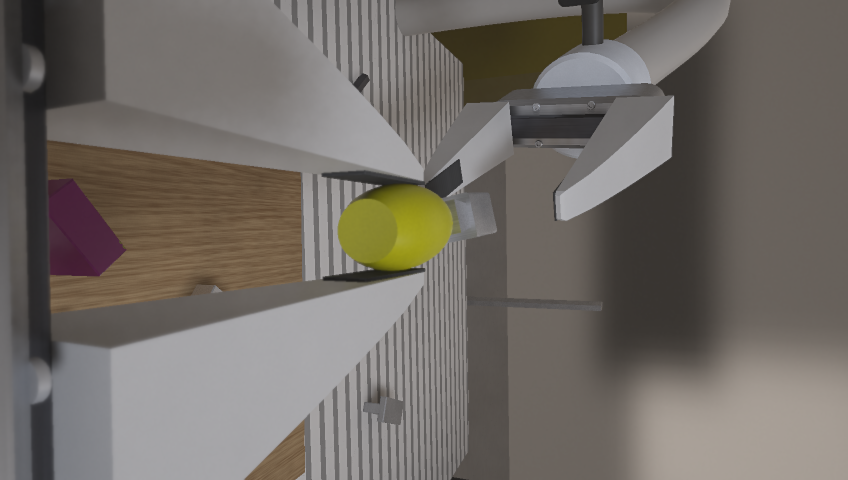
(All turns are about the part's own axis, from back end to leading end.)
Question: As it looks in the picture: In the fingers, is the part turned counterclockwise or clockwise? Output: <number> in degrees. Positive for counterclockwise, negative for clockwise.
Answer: 11
